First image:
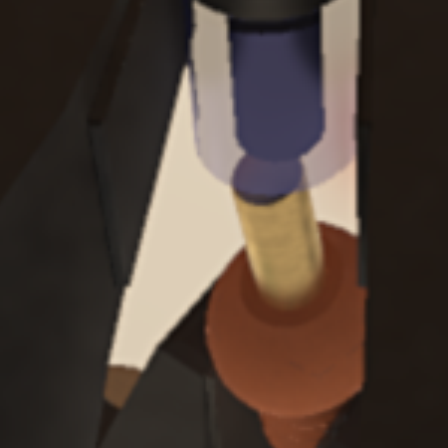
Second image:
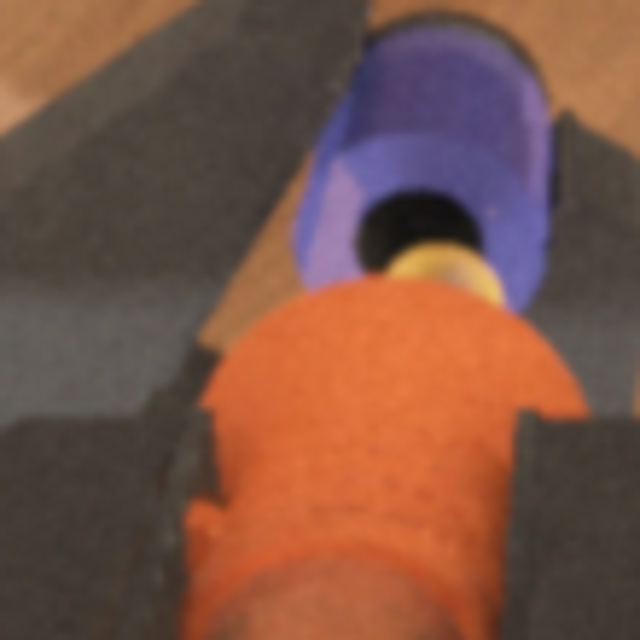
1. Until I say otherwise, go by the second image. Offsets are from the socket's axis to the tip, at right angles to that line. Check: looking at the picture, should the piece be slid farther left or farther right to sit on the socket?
Farther left
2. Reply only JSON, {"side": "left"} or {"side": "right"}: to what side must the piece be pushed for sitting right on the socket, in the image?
{"side": "left"}
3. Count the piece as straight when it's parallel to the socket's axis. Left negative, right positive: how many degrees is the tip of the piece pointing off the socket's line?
3.1°
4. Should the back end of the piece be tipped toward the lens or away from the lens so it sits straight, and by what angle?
Away from the lens, 7.6°
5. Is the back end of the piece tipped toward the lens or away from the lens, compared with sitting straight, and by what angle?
Toward the lens, 7.6°
